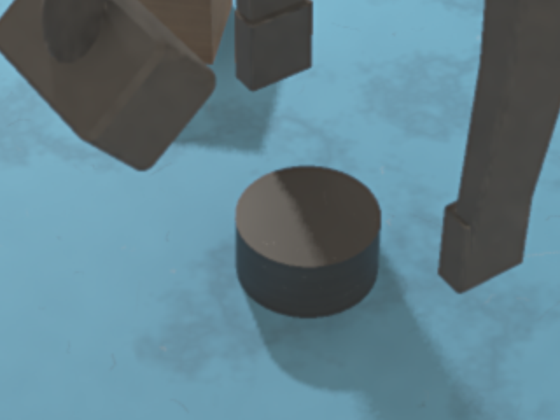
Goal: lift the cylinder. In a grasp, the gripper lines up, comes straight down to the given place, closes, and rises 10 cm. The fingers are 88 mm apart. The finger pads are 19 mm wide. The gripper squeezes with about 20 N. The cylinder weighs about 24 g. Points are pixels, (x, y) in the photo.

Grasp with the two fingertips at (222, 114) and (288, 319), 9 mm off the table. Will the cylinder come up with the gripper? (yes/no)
yes
